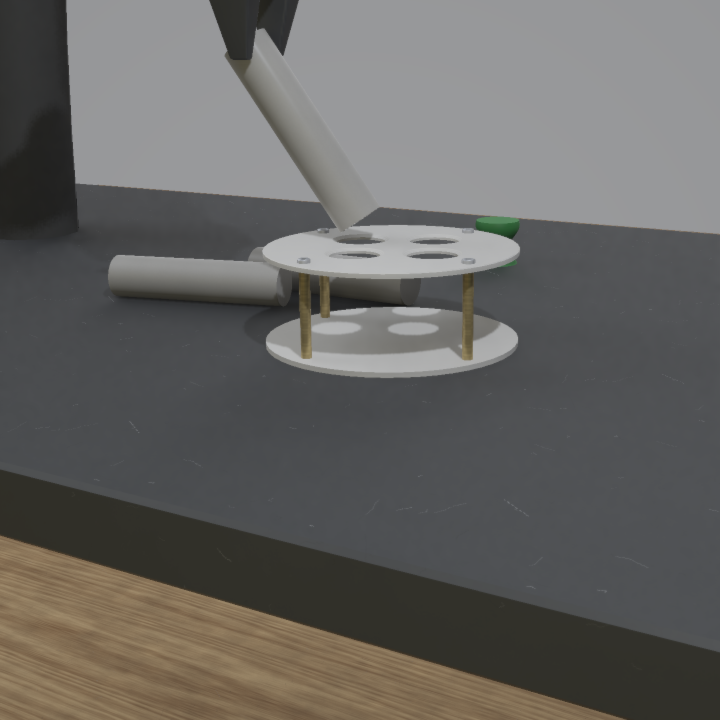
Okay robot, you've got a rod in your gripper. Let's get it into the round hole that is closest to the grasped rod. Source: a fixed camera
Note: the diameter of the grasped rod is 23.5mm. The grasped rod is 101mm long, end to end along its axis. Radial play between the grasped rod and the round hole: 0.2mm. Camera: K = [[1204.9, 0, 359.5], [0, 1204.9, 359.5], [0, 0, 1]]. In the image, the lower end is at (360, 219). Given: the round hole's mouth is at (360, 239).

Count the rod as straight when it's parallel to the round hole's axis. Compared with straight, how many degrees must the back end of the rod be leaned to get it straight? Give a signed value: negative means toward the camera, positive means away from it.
-10.4°
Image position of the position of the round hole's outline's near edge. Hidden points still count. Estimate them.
(361, 243)
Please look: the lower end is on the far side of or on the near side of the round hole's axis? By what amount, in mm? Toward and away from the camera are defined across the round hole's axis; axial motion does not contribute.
Hard to tell from this view: probably between 10 mm to the near side and 2 mm to the far side. I'd look again from closer, or from another side.
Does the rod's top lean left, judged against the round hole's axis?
yes
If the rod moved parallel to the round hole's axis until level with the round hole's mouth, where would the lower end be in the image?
(360, 239)
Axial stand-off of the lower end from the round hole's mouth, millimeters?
10 mm
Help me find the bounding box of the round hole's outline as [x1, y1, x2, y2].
[336, 234, 385, 243]
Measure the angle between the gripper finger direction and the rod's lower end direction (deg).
34.0°
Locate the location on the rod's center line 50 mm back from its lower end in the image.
(303, 133)
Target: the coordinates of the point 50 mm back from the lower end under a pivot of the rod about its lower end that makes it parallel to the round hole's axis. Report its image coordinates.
(358, 115)
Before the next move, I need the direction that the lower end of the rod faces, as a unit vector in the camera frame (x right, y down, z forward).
[0.55, 0.83, 0.08]
